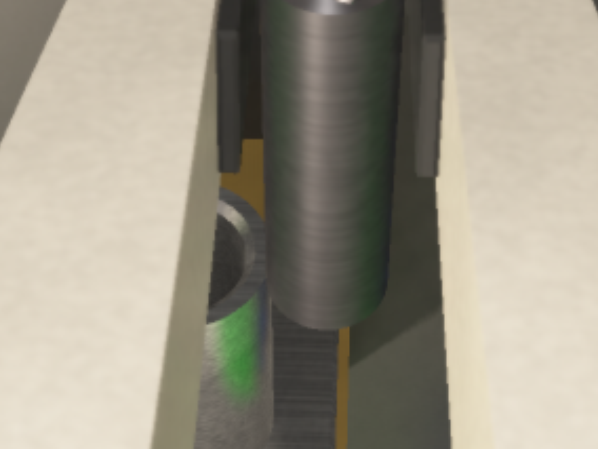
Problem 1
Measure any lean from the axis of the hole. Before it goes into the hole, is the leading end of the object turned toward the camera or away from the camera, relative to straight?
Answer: away
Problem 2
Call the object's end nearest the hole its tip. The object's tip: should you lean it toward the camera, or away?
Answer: toward
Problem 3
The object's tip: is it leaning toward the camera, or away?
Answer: away
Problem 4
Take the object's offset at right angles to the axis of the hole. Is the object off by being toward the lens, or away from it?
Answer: Toward the lens, 5.6 mm.
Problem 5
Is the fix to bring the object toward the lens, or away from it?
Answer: Away from the lens, 5.6 mm.
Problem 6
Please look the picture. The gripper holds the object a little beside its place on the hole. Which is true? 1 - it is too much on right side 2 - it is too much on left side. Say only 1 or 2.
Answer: 1
